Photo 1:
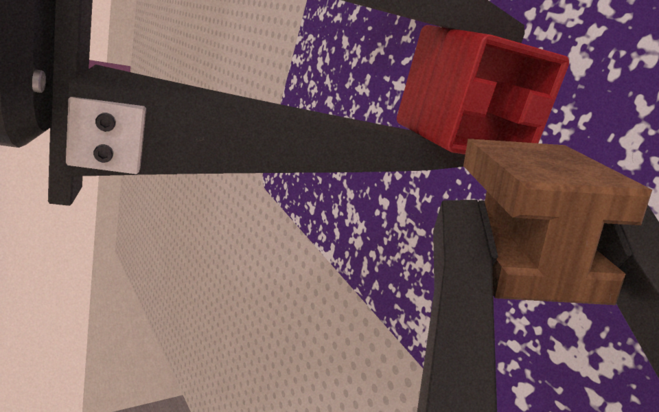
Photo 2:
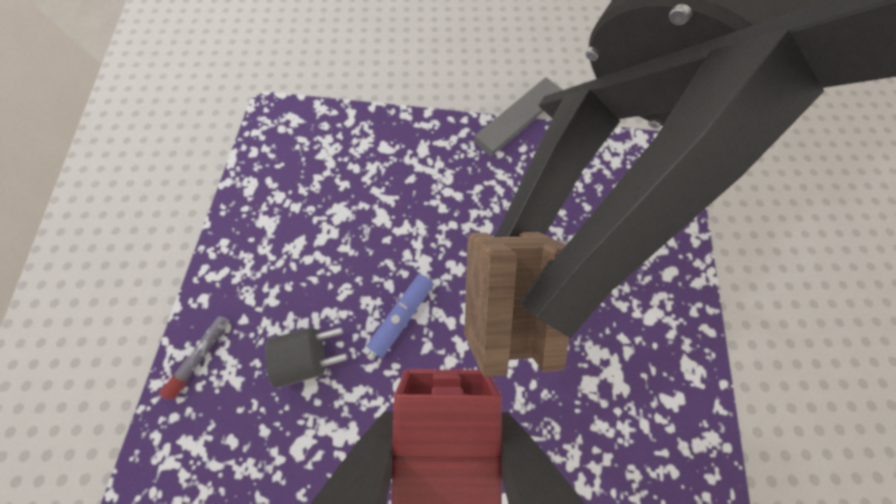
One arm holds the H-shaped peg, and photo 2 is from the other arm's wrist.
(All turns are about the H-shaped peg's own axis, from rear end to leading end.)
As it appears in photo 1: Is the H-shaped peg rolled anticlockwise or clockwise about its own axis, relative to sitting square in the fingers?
Clockwise
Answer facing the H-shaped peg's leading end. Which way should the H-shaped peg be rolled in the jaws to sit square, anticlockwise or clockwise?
Clockwise
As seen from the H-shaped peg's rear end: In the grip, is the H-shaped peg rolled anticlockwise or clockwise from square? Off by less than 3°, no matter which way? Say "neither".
Clockwise
